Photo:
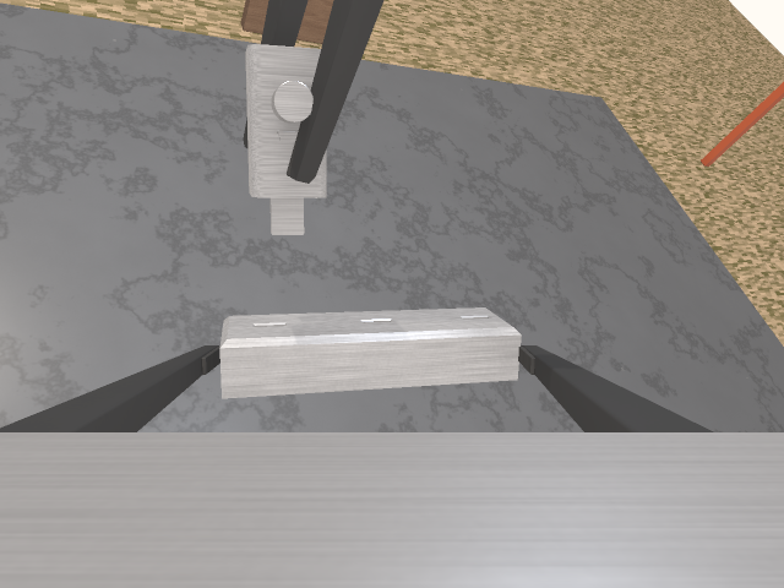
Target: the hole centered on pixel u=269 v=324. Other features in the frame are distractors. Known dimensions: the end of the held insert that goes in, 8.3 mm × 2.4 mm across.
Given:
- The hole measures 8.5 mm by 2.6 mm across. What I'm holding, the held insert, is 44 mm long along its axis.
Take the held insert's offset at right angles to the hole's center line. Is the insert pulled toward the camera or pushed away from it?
pulled
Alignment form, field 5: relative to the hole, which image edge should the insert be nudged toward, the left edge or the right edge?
Left edge
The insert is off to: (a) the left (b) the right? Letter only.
b
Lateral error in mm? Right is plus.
5.0 mm
